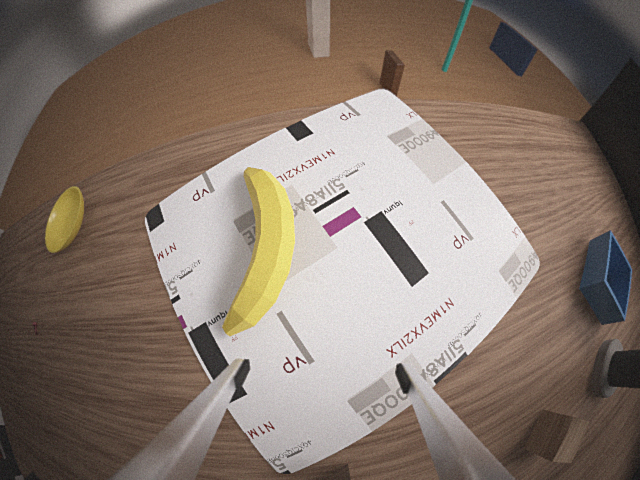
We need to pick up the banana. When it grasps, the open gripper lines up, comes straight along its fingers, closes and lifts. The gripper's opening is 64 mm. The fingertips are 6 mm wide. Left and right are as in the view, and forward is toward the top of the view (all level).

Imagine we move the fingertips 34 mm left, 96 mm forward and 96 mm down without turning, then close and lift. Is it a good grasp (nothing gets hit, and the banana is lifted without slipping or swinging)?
Yes.
